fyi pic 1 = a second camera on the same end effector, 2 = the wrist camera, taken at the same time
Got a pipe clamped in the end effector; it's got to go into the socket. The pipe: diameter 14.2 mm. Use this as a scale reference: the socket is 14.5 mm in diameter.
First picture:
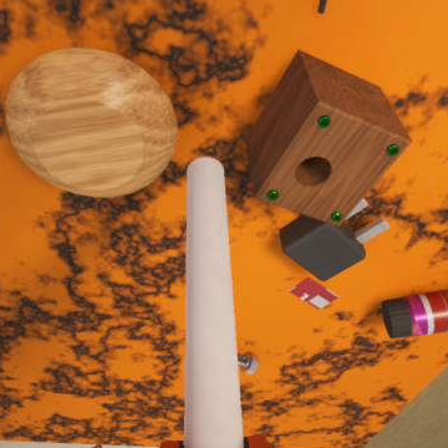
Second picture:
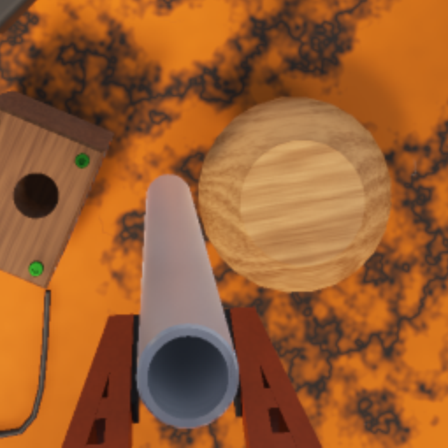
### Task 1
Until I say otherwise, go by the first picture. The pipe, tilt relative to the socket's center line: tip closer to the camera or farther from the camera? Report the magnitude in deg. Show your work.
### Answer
If it were straight, the pipe would be seen about 37° from end-on
It's seen about 39° from end-on
Its back end leans 39 - 37 = 2° farther from the camera, so its tip points closer to the camera
Answer: Closer, 2 degrees
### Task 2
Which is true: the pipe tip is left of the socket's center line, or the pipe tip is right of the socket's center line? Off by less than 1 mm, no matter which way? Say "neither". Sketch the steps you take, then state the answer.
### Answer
Tip at [205, 171], socket at [313, 172]
Gap along the axis ≈ 0.4 mm
Pushed straight in, it lands at [205, 171]
Its miss has a component of 105.8 px left
Scale that way ≈ 2.6 px/mm
Offset = 105.8 / 2.6 = 40.7 mm
Answer: Left
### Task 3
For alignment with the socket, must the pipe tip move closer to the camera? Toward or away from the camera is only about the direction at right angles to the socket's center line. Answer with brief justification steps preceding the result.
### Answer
The first picture: tip at [205, 171], socket at [313, 172]
The second picture: tip at [168, 196], socket at [36, 195]
Let g be the gap along the axis, d the offset away from the first picture's camera, and s the offset to the right in the first picture
s ≈ -40.7 mm
In the first picture it looks -13.0 mm out along the axis: 0.64 g + 0.76 d + 0.13 s = -13.0
In the second picture it looks -25.3 mm out along the axis: 0.28 g - 0.57 d + 0.77 s = -25.3
Solving: g = 0.3 mm, d = -10.4 mm
Answer: No
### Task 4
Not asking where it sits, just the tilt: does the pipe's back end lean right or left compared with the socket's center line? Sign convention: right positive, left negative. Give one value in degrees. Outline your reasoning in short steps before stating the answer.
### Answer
Tip at [205, 171]
50 mm back along its center line: [208, 272]
If it were straight, that would be at [210, 269]
The difference has a component of 3.2 px left
At about 3.17 px/mm, that's 3.2 / 3.17 = 1.0 mm
Its back end leans asin(1.0 / 50) = 1° that way, so its tip points right
Answer: -1
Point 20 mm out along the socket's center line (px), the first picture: [323, 205]
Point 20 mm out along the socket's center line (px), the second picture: [23, 211]
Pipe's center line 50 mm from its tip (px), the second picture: [173, 237]
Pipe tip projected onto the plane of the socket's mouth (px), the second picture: [168, 196]
